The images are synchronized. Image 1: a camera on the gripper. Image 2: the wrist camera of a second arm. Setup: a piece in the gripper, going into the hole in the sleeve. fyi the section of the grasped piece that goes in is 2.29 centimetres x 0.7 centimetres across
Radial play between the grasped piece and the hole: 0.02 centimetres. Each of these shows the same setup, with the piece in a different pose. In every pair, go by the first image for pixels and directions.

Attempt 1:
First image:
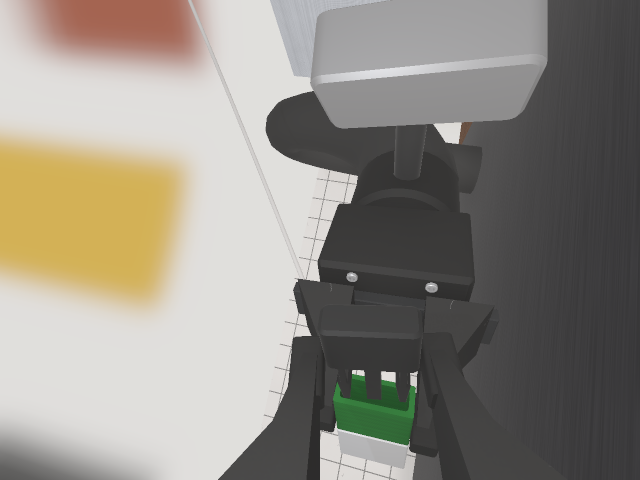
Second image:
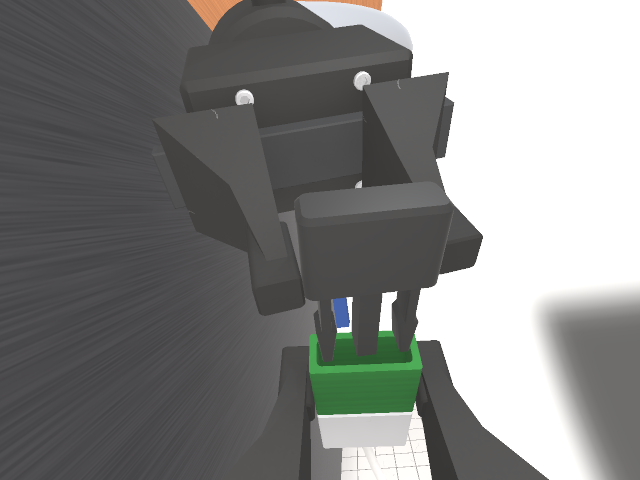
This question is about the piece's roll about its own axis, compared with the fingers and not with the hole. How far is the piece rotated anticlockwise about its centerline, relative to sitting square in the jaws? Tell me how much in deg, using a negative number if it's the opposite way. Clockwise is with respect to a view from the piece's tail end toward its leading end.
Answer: -6

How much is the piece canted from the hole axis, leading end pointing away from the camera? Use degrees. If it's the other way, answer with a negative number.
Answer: 2
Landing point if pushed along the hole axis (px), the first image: (374,393)

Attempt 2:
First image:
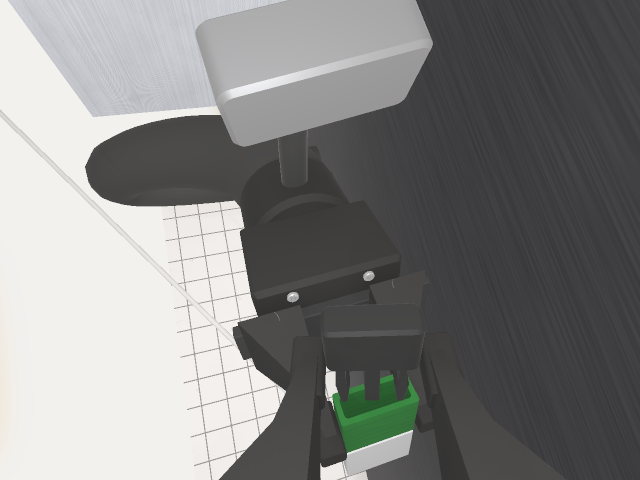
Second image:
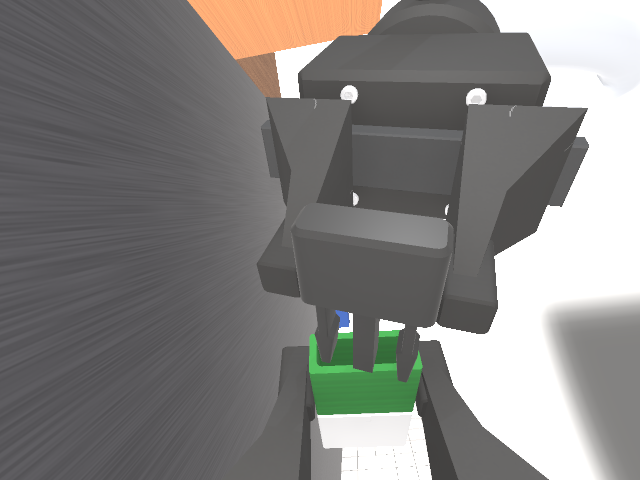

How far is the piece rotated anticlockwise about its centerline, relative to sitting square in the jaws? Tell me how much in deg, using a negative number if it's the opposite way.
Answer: 0

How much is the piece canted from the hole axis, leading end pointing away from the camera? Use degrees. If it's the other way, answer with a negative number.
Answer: 1
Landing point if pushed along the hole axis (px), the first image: (371,391)
